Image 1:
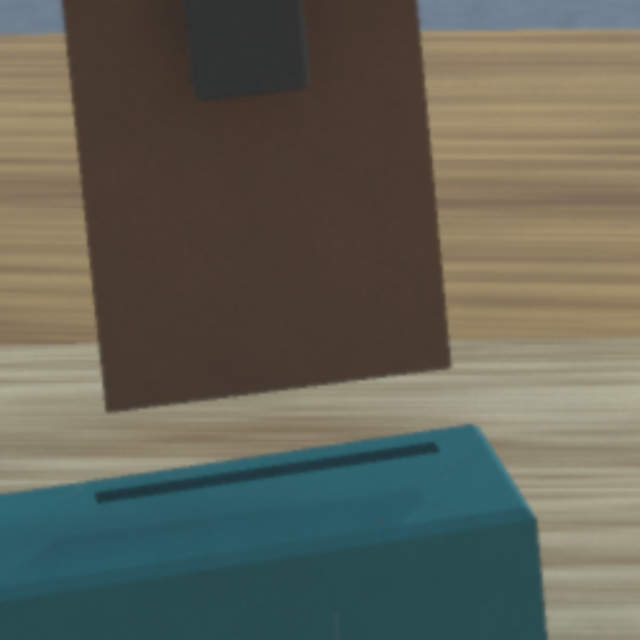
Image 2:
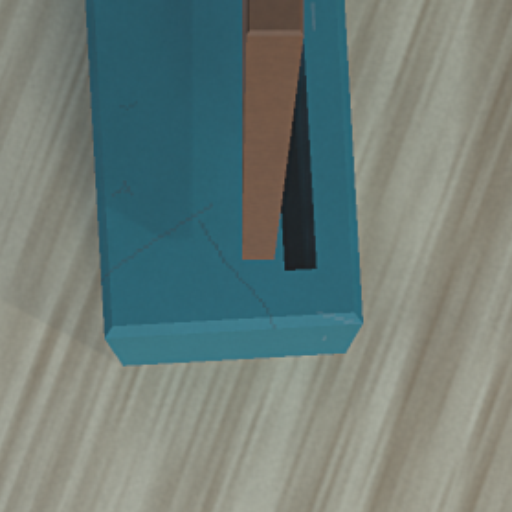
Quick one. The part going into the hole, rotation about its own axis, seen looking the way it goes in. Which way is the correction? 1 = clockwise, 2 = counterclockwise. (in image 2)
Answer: 2
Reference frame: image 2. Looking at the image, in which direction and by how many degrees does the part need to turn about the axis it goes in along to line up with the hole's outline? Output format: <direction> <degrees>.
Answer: counterclockwise 3.3
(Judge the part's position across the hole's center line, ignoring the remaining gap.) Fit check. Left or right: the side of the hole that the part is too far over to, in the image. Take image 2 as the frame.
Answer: Left
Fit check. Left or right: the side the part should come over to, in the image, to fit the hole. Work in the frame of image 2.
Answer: Right
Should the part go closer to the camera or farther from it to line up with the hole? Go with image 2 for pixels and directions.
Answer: Farther
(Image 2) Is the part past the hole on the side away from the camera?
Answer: No
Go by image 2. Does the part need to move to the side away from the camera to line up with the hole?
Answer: Yes
